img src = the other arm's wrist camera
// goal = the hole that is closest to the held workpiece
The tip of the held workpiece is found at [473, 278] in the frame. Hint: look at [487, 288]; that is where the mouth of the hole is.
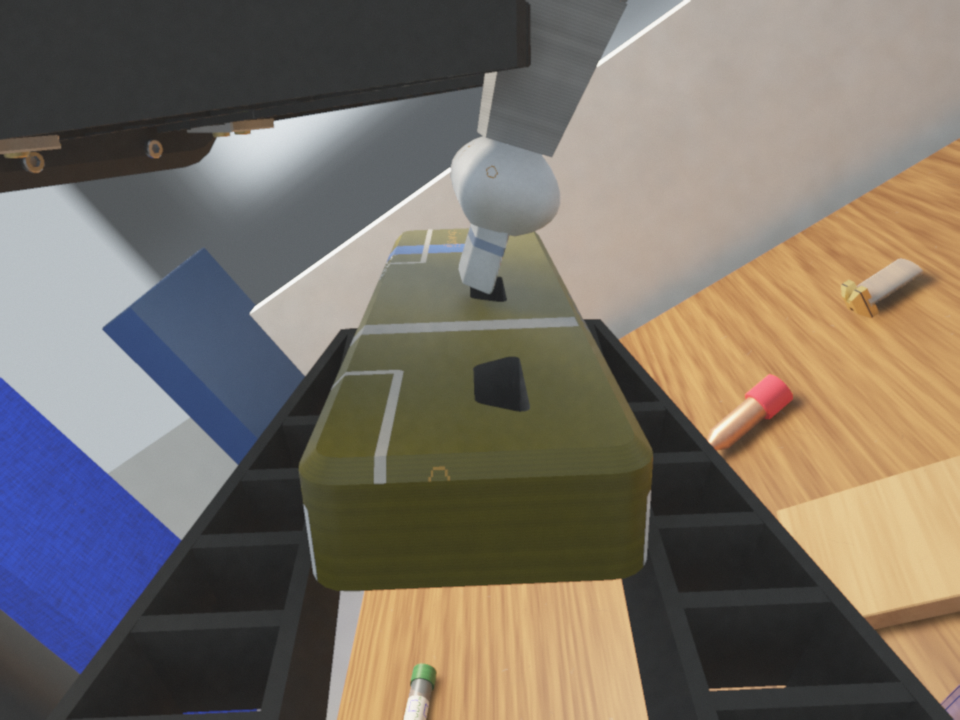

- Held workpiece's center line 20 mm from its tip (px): [504, 174]
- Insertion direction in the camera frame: [0.03, 0.93, 0.36]
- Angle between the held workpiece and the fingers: 106 deg
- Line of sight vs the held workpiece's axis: 77 deg
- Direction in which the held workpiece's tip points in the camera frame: [-0.28, 0.90, 0.33]
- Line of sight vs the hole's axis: 75 deg
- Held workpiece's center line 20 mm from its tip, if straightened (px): [469, 170]
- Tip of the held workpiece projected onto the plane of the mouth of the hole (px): [473, 293]
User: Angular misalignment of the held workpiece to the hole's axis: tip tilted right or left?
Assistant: Left
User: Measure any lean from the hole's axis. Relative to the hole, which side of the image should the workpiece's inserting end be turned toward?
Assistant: Right
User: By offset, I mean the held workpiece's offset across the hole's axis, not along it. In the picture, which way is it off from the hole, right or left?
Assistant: left
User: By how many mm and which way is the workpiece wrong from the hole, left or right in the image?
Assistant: 3 mm left
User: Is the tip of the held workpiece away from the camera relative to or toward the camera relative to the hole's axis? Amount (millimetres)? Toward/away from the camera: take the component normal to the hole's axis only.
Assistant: 3 mm toward
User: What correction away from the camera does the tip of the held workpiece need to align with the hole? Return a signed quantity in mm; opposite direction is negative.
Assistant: 3
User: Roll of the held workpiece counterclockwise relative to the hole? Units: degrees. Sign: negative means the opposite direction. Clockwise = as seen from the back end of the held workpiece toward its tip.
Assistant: 4
